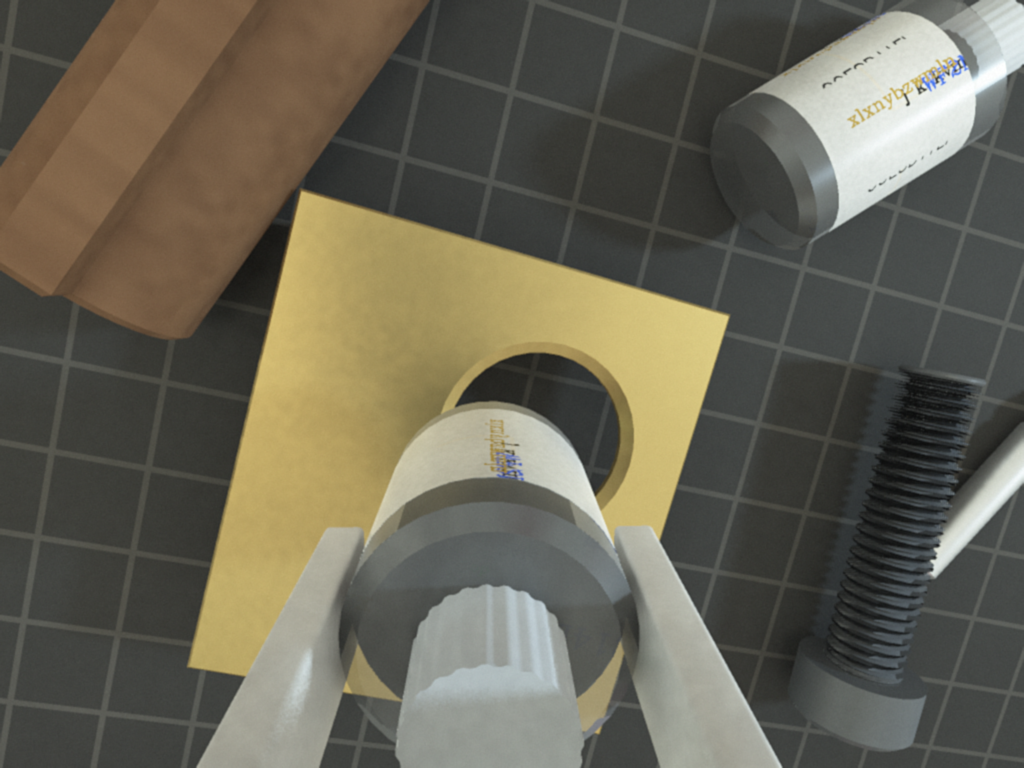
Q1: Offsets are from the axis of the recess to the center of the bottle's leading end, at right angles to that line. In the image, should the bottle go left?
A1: No
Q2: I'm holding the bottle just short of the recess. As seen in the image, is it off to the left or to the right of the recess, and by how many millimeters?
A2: To the left, 11 mm
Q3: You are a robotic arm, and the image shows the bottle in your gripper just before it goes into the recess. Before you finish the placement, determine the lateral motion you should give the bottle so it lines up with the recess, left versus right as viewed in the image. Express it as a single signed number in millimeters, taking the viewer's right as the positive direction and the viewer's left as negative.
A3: +11 mm
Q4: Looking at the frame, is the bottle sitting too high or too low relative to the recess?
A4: Too low
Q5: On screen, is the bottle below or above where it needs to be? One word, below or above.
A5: below
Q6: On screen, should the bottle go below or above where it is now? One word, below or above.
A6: above
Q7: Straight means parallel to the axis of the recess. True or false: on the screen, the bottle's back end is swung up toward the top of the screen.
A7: False
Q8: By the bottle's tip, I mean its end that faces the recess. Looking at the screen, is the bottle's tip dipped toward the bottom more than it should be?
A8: No
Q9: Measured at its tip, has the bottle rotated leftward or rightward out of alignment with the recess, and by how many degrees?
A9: Rightward, 7.5°
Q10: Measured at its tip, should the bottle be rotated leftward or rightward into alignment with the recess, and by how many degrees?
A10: Leftward, 7.5°
